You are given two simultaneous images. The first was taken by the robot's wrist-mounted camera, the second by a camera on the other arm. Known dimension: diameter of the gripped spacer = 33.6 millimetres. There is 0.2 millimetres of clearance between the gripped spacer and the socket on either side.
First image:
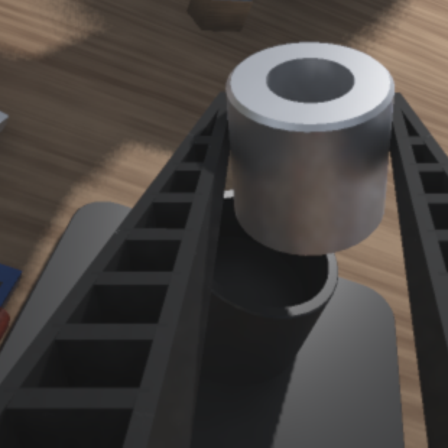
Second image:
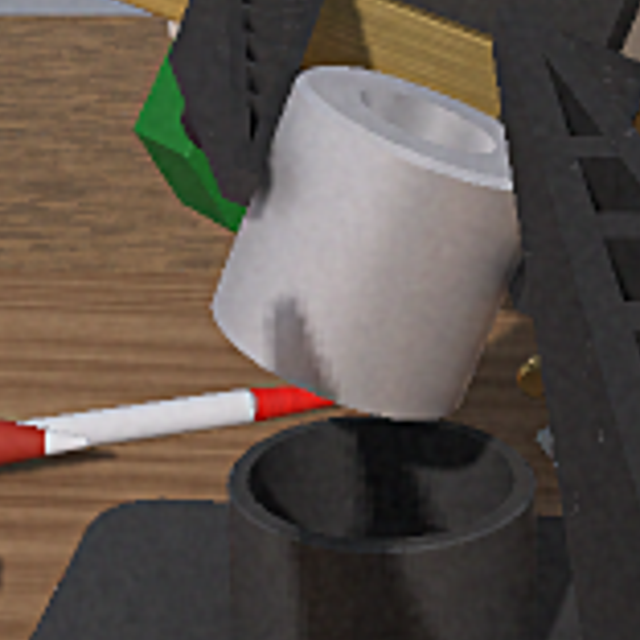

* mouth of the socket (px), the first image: [262, 247]
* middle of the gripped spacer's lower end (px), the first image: [309, 200]
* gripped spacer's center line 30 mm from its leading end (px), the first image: [310, 85]
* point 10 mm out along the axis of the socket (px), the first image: [277, 217]
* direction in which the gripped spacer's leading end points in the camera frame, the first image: [-0.01, 0.85, 0.53]
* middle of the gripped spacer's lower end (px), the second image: [337, 347]
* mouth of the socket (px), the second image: [380, 475]
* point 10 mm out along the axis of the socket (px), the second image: [378, 402]
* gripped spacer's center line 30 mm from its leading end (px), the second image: [423, 131]
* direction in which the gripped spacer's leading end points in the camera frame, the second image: [-0.34, 0.91, 0.23]
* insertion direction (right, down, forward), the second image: [0.03, 0.98, 0.21]
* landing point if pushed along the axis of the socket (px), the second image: [340, 475]
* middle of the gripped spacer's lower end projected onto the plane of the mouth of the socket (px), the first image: [282, 253]
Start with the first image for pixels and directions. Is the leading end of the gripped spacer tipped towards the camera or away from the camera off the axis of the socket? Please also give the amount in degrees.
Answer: away, 7°
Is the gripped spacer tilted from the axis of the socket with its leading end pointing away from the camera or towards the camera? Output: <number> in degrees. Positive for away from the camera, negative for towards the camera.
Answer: 7
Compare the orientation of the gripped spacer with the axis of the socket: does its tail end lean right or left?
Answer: left
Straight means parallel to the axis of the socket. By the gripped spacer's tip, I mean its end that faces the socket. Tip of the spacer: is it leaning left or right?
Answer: Right.
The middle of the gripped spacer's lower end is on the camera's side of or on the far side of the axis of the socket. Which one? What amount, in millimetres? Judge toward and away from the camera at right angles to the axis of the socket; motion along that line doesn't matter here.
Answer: far side, 1.5 mm
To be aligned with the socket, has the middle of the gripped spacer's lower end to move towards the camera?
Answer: yes
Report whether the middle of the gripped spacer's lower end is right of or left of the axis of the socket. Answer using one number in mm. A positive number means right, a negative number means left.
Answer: 4.8
